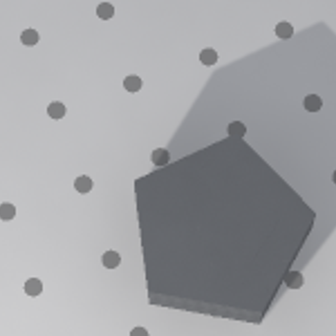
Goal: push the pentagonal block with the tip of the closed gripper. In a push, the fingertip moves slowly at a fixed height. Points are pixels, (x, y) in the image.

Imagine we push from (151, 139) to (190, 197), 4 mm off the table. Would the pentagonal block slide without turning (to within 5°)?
Yes.
